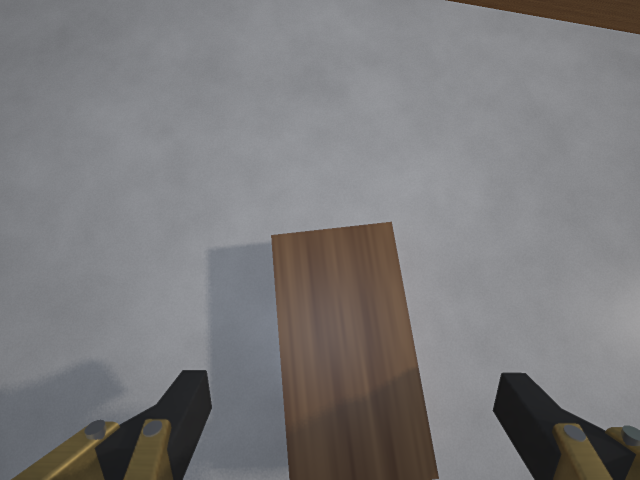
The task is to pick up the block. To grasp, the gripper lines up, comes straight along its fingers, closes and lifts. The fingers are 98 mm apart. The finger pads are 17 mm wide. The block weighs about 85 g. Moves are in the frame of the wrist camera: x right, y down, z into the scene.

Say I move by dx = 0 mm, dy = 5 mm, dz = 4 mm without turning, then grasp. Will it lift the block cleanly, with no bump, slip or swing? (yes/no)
no

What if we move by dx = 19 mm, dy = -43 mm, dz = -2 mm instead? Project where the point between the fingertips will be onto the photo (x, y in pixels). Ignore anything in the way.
[408, 265]

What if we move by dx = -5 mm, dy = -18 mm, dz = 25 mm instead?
[335, 319]
